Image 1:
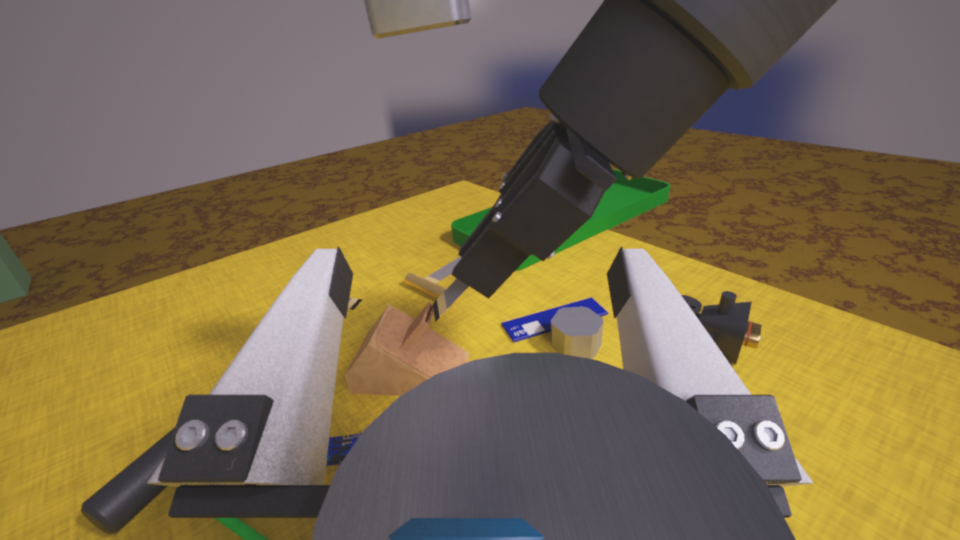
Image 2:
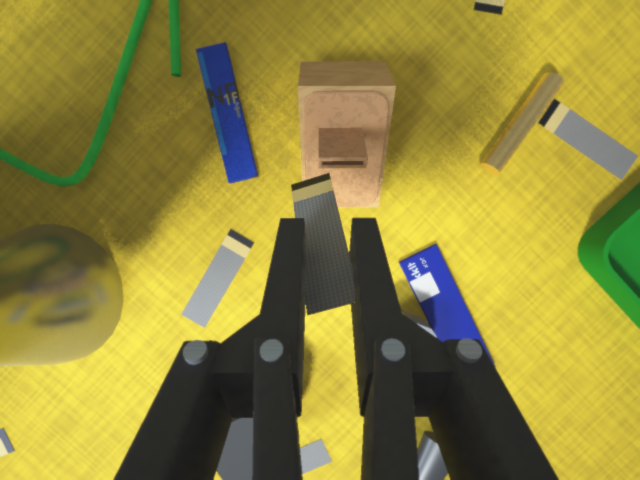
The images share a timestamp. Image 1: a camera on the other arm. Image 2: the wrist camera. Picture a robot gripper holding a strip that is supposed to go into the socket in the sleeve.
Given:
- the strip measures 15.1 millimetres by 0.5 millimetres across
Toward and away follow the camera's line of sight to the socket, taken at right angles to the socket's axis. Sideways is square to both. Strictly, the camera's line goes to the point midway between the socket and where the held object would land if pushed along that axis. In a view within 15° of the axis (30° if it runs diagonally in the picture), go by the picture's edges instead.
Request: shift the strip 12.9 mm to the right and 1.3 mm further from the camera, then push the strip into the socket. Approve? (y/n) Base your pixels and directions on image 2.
No. Tilt the strip's tail end 7.3° to the left and 5.1° nearer to the camera, pivoting on its leading end. Roll it 16.1° clockwise, as seen from its tail end. Then make that move, and guide it straight in.
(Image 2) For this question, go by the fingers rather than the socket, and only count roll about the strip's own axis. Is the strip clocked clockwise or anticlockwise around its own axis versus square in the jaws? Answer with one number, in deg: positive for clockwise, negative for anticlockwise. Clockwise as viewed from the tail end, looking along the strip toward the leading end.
-15.8
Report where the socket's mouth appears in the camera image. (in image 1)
(429, 313)
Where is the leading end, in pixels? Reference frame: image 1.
(434, 312)
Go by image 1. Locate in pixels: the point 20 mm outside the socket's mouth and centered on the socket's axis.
(447, 291)
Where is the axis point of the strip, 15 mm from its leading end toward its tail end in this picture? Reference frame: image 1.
(451, 294)
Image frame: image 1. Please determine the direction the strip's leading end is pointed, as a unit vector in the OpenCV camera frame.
[-0.65, 0.68, 0.34]
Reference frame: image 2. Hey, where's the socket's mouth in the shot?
(342, 163)
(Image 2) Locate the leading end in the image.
(310, 179)
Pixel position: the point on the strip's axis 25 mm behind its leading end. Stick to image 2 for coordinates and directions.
(318, 226)
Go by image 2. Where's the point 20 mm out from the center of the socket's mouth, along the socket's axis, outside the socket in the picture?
(345, 193)
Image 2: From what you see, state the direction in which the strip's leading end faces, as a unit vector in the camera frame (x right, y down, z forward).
[-0.14, -0.74, 0.66]
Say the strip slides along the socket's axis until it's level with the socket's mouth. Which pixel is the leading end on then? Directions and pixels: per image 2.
(310, 161)
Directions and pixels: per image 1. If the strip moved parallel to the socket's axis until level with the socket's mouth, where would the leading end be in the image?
(423, 326)
